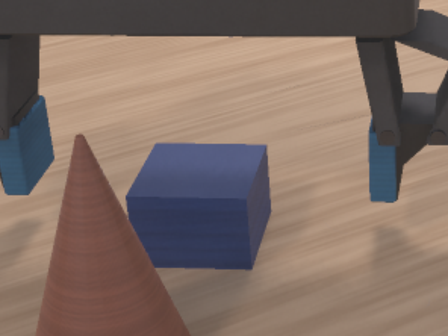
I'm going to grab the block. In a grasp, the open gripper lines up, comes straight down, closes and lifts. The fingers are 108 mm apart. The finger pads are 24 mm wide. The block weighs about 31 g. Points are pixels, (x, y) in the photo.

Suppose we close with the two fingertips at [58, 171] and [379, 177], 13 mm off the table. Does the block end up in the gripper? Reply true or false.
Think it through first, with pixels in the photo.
Way in: clear.
The fingers overlap it by 12 mm from their tips.
Width at the pads: 36 mm
Once gripped, the pads press on it head-on.
Weight: about 31 g
Center of mass: [202, 204], 16 mm horizontally from the middle of where it's gripped
The pads can hold that.
Answer: true
